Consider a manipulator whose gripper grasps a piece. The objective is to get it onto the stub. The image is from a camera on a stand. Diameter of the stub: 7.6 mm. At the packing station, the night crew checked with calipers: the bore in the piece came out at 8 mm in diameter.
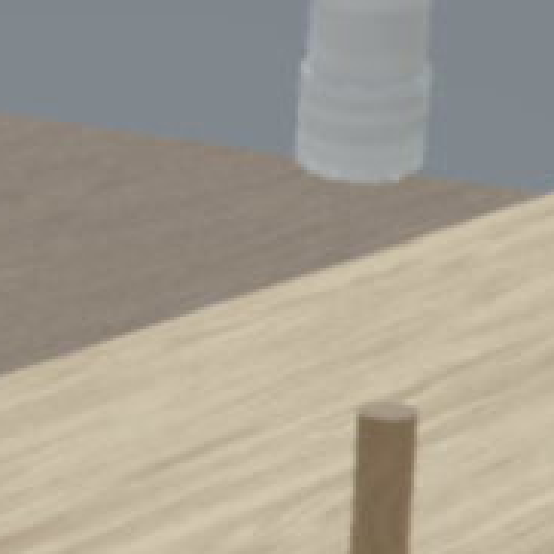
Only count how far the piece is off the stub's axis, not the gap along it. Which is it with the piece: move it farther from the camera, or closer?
Move it farther from the camera, 2.8 mm.
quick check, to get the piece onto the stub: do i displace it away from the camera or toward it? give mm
away from the camera, 2.8 mm
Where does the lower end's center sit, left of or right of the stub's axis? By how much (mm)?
5.2 mm left
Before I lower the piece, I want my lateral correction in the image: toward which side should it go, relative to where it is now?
The right.
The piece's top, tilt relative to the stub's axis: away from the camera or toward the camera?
Toward
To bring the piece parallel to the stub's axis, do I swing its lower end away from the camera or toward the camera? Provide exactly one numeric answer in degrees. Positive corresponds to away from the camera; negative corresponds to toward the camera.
-9
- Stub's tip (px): [387, 410]
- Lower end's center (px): [359, 160]
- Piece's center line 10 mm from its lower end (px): [365, 72]
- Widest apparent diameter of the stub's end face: 61 px
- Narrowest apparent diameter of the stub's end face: 18 px
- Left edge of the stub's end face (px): [357, 409]
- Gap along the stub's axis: 30.1 mm
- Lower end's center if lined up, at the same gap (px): [403, 156]
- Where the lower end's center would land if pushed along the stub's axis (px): [345, 415]
